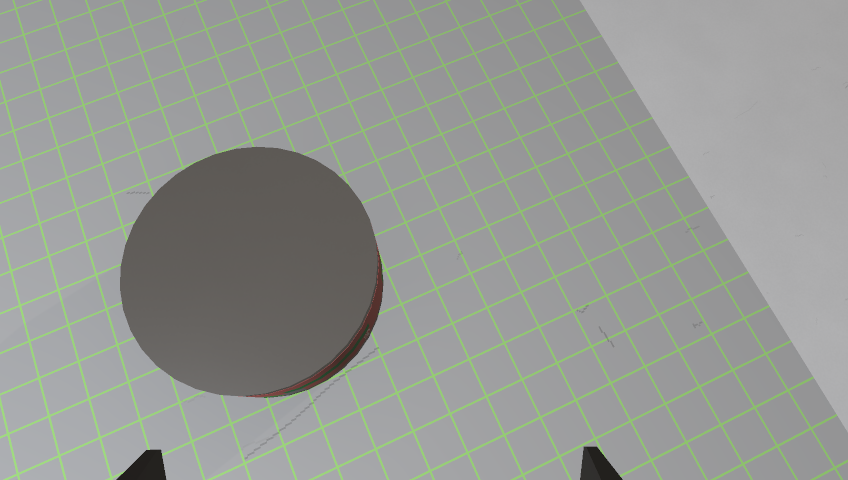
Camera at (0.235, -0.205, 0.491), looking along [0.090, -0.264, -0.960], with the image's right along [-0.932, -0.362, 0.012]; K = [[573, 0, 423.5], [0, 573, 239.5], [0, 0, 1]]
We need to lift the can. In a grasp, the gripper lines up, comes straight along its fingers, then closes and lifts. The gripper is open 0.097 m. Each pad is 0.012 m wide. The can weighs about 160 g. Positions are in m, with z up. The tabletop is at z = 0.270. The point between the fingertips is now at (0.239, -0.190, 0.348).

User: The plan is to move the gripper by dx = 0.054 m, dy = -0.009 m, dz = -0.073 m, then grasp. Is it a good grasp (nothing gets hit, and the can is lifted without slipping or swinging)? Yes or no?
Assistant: No

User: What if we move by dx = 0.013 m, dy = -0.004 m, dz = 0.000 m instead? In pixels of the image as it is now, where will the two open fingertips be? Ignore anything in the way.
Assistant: (121, 429) and (533, 426)

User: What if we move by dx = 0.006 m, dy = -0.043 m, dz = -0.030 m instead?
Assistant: (256, 306) and (576, 305)
